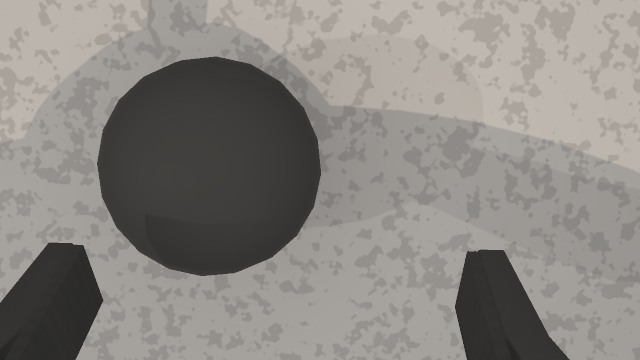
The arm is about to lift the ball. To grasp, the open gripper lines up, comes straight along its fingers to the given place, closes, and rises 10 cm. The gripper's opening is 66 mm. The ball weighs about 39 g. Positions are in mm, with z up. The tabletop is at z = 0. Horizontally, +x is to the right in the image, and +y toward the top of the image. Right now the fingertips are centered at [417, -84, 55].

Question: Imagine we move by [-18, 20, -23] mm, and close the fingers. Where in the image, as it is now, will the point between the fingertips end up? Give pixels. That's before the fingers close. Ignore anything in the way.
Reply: [204, 155]

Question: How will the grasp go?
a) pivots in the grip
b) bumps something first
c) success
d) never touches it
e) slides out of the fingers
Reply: c

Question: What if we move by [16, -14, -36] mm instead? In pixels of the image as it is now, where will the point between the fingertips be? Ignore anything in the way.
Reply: [354, 290]

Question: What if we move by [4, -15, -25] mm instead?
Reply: [303, 308]
